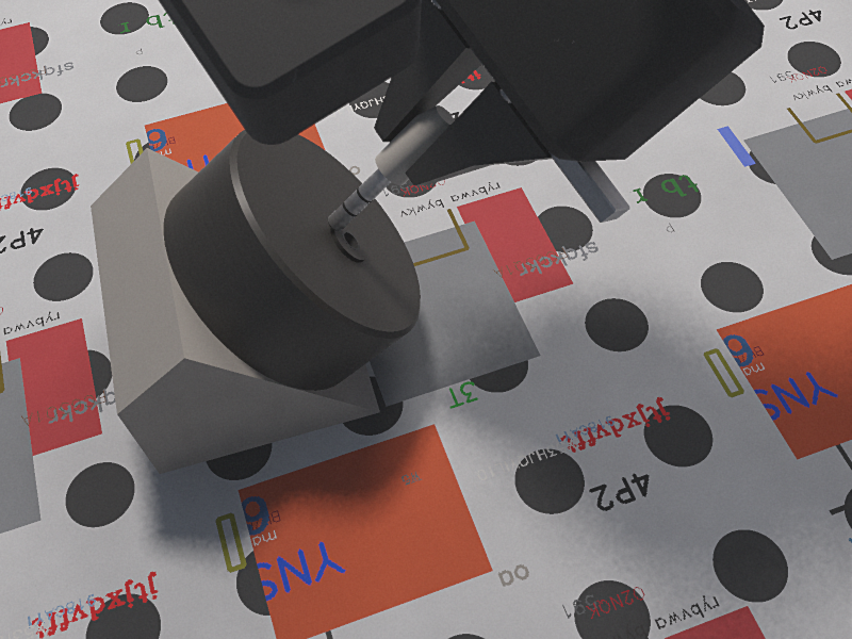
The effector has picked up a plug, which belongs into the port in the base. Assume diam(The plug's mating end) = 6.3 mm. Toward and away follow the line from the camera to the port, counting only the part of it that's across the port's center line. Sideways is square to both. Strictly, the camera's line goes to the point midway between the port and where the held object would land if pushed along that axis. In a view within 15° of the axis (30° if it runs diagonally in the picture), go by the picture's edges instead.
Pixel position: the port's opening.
(351, 240)

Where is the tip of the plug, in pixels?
(333, 225)

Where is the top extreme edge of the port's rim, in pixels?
(344, 232)

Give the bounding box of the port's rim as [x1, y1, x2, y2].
[344, 232, 358, 248]

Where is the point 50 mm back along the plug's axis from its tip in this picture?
(430, 130)

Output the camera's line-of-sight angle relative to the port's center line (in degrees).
64.1°

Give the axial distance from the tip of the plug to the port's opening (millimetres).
0 mm

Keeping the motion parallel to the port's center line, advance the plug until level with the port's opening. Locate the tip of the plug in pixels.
(332, 225)

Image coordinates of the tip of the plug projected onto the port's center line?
(351, 239)

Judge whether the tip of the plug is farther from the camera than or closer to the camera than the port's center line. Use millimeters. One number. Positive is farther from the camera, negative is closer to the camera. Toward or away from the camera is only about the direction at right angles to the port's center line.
-4

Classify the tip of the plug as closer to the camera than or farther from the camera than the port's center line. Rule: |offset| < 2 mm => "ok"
Closer

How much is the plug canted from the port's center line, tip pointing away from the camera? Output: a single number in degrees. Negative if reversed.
3.2
